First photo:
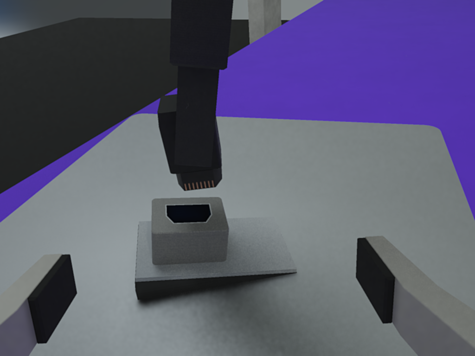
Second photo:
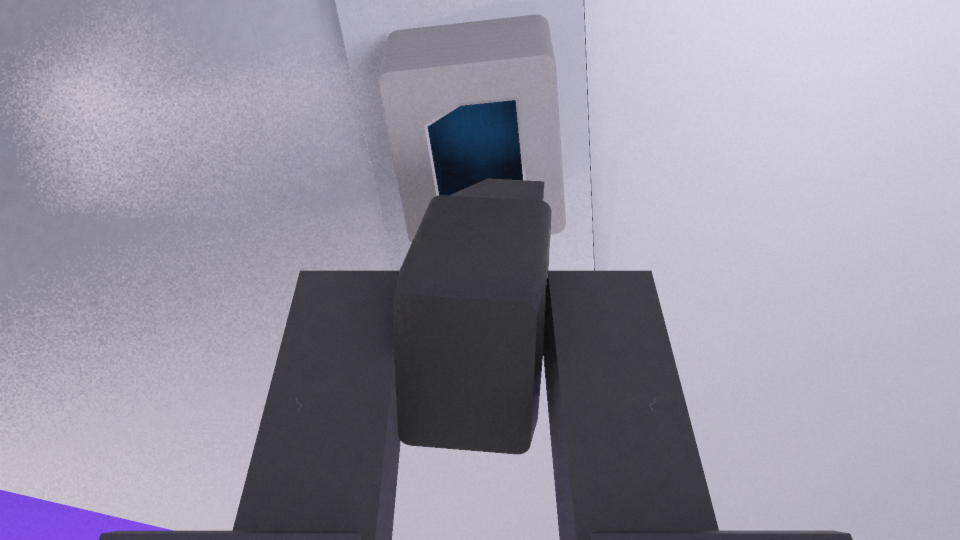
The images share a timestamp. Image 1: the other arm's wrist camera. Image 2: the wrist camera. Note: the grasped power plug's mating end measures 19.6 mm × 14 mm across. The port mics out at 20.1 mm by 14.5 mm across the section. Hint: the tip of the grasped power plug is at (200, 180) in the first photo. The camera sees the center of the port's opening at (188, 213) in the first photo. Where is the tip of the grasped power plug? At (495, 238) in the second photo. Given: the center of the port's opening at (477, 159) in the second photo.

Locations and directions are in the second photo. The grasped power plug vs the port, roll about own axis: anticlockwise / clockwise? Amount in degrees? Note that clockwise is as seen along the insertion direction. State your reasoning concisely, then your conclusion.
Across its leading end, its midline runs from (450, 236) to (541, 241)
Matched to the port, that would run from (450, 240) to (541, 236)
So it's rolled about 7° clockwise
Final answer: 7 degrees clockwise
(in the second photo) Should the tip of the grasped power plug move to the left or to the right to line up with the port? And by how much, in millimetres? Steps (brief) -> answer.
Leading end at (495, 238), port at (477, 159)
Gap along the axis ≈ 16.2 mm
Pushed straight in, it lands at (494, 183)
Its miss has a component of 16.9 px to the right
Scale that way ≈ 5.98 px/mm
Offset = 16.9 / 5.98 = 2.8 mm
Final answer: 2.8 mm left
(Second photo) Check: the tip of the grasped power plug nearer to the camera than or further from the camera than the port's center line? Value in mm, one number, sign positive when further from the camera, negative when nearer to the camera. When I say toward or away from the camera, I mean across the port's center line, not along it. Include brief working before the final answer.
The second photo: leading end at (495, 238), port at (477, 159)
The first photo: leading end at (200, 180), port at (188, 213)
Let g be the gap along the axis, d the offset away from the second photo's camera, and s the offset to the right in the second photo
s ≈ 2.8 mm
In the second photo it looks 12.0 mm out along the axis: 0.5 g + 0.87 d - 0.02 s = 12.0
In the first photo it looks 14.9 mm out along the axis: 0.83 g - 0.01 d + 0.56 s = 14.9
Solving: g = 16.1 mm, d = 4.6 mm
Final answer: 4.6
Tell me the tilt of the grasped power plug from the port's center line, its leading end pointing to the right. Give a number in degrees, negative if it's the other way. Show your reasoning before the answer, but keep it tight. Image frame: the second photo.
Leading end at (495, 238)
30 mm back along its center line: (472, 339)
If it were straight, that would be at (499, 377)
The difference has a component of 26.4 px to the left
At about 8.11 px/mm, that's 26.4 / 8.11 = 3.3 mm
Its rear end leans asin(3.3 / 30) = 6° that way, so its leading end points to the right
Final answer: 6
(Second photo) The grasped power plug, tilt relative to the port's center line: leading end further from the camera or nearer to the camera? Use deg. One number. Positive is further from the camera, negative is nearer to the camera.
11
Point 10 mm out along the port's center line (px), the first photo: (189, 194)
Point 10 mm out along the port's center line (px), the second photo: (477, 191)
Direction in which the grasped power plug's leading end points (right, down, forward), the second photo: [0.11, -0.44, 0.89]
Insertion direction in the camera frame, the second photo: [0.00, -0.61, 0.79]
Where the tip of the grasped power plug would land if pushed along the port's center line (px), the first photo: (199, 210)
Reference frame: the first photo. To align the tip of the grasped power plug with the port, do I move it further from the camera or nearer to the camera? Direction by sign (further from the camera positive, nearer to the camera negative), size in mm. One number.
-2.8
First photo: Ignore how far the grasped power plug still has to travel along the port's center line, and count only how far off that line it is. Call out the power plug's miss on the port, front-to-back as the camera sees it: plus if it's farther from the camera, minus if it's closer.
+2.8 mm
